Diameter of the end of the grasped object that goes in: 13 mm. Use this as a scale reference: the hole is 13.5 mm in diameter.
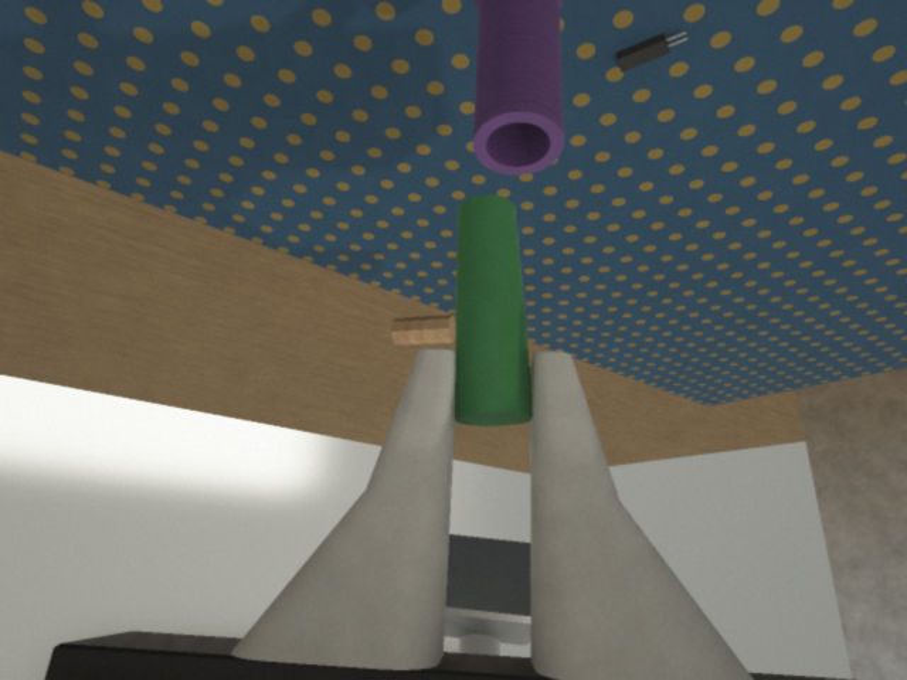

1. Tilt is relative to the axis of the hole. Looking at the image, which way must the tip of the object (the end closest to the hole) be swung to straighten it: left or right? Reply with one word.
right
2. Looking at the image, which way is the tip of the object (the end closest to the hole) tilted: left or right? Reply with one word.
left
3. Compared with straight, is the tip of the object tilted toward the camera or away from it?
The tip is tilted 4° toward the camera.
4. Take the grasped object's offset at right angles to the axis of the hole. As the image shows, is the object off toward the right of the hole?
No
